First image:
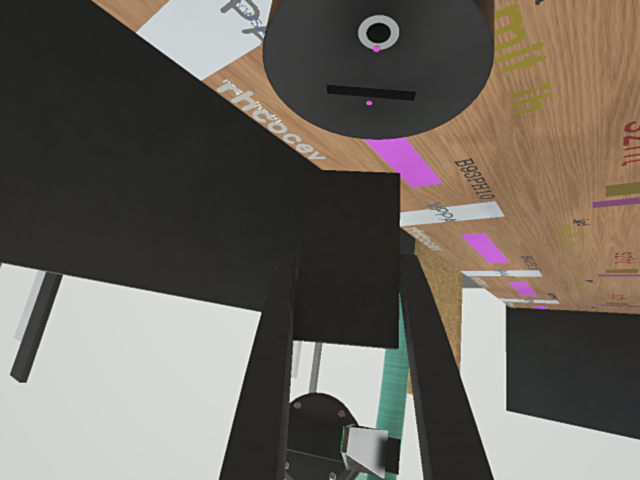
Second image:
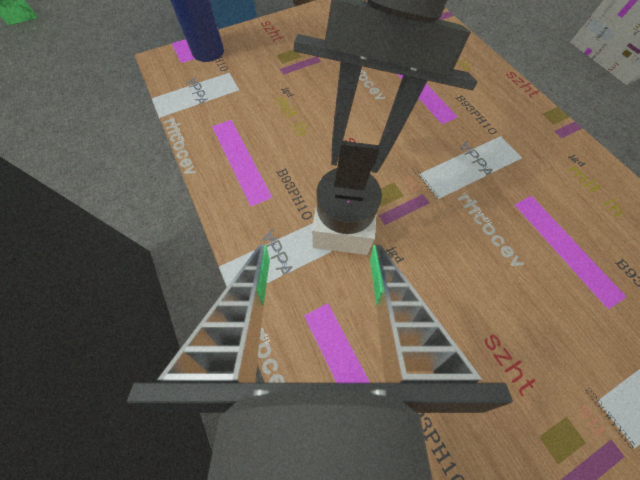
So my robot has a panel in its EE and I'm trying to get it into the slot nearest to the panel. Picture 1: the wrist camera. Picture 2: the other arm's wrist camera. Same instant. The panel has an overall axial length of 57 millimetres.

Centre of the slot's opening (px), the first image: [370, 92]
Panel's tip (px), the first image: [354, 174]
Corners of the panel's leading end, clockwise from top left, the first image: [310, 168], [400, 172], [398, 179], [311, 175]
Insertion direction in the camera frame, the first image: [0.14, -0.95, 0.27]
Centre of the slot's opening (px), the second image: [348, 197]
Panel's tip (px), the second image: [349, 187]
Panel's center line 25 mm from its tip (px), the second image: [353, 170]
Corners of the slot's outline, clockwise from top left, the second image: [335, 194], [362, 197], [362, 201], [334, 198]
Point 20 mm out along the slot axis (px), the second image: [350, 187]
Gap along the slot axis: 28.9 mm
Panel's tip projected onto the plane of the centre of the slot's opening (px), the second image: [346, 201]
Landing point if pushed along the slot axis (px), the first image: [363, 102]
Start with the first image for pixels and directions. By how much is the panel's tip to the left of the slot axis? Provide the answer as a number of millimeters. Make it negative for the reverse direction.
+2.2
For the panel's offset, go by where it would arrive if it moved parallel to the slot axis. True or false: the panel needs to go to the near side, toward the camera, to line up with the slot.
True
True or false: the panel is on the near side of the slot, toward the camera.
False
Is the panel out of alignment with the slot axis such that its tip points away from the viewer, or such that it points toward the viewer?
Away
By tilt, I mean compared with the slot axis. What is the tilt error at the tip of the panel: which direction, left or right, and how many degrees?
Left, 3°
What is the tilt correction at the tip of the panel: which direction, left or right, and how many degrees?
Right, 3°
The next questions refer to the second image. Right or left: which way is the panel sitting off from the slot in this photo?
left
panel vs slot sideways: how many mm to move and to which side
1.8 mm, right
